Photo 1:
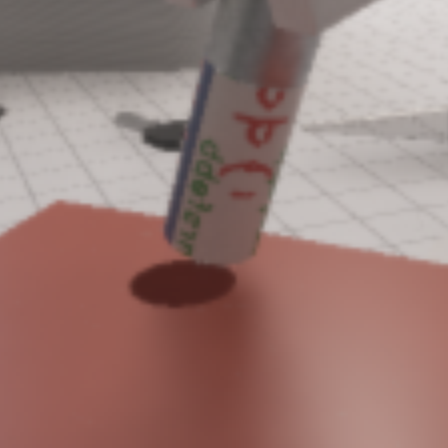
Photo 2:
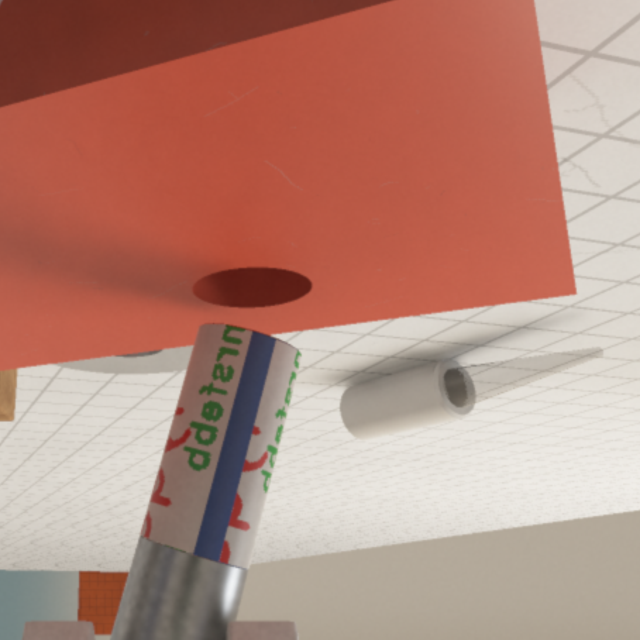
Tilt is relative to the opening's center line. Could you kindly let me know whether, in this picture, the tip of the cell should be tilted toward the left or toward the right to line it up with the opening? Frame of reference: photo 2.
The tip should be tilted toward the left.
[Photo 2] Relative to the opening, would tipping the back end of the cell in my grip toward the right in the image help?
Yes
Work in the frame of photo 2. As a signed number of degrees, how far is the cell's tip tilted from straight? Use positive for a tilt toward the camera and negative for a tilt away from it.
+5°
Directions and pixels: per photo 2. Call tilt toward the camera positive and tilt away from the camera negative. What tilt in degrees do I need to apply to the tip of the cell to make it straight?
-5°
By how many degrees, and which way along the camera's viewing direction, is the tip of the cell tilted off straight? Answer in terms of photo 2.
5° toward the camera
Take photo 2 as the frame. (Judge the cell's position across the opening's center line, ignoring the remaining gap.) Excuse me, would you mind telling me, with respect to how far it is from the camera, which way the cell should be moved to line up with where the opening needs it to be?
Nearer the camera
